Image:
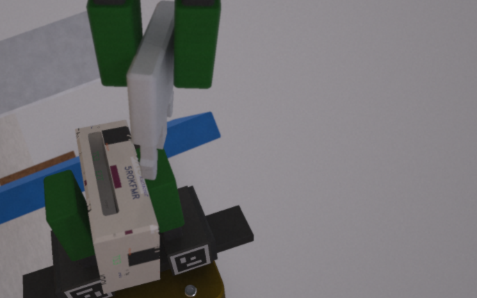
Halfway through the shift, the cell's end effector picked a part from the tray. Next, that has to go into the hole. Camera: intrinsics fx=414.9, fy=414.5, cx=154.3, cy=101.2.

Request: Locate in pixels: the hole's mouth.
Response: (102, 169)

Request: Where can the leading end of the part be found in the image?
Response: (158, 141)

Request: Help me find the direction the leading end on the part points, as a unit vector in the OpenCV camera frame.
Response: [0.02, 0.76, 0.65]

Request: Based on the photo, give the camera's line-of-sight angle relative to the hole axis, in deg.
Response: 41°

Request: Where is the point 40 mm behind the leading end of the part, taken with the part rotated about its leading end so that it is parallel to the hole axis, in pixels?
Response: (156, 37)

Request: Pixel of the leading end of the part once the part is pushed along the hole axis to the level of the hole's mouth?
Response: (158, 155)

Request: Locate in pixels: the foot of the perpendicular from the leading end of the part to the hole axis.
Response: (99, 155)

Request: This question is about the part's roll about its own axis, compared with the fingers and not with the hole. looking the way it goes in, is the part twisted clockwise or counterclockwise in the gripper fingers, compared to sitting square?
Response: clockwise

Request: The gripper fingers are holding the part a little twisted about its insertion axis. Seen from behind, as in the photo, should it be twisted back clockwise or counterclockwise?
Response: Counterclockwise

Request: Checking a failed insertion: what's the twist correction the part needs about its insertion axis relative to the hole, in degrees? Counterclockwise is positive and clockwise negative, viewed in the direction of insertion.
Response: 26°

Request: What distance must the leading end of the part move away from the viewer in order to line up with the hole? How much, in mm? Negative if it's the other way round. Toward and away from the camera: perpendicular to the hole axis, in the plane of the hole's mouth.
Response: -3.8

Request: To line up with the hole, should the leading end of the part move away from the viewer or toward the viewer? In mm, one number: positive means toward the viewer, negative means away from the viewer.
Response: 3.8
